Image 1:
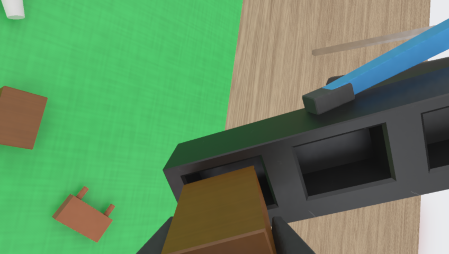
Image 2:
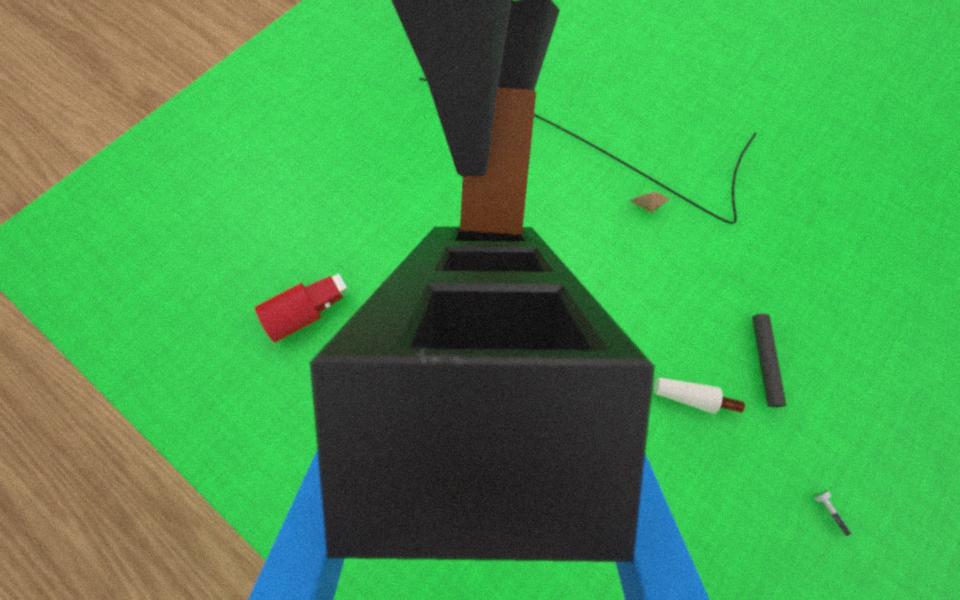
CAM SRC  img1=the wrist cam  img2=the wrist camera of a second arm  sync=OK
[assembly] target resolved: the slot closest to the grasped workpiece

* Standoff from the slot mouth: 4 mm
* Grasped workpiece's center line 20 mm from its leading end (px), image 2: (495, 173)
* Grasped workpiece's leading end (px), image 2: (491, 224)
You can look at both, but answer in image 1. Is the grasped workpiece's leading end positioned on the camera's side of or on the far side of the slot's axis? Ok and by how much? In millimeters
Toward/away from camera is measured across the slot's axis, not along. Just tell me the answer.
0 mm
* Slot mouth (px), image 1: (229, 191)
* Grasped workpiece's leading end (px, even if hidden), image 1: (225, 196)
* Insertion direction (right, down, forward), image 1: [0.09, -0.35, 0.93]
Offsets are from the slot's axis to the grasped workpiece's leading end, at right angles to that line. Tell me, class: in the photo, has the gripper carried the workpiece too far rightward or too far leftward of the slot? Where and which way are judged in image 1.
It has carried it too far leftward.
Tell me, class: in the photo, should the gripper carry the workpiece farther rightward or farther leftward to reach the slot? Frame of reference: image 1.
It should carry it farther rightward.
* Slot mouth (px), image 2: (490, 234)
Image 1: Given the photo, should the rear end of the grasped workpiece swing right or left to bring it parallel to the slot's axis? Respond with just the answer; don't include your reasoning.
Left
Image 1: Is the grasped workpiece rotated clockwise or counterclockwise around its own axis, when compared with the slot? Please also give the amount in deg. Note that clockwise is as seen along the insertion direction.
1.2° clockwise
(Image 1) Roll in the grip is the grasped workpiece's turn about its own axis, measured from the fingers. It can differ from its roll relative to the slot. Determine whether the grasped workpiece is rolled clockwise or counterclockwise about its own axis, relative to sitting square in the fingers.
Counterclockwise
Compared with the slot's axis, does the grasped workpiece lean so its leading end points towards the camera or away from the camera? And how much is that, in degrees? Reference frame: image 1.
5.7° away
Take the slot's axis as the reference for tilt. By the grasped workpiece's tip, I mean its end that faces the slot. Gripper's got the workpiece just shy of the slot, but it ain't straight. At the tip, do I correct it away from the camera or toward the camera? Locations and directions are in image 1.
Toward
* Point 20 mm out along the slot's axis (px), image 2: (490, 182)
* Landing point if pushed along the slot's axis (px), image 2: (491, 233)
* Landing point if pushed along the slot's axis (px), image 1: (226, 191)
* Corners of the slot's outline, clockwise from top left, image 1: (183, 177), (259, 157), (275, 205), (202, 221)
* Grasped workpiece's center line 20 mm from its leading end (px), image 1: (224, 220)
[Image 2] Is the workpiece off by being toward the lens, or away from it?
Away from the lens, 2 mm.
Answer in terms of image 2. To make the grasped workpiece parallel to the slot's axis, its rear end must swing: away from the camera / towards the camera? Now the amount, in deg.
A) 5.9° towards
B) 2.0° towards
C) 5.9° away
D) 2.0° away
C
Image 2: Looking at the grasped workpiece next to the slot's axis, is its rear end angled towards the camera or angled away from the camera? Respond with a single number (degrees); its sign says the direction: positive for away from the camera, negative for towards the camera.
-5.9
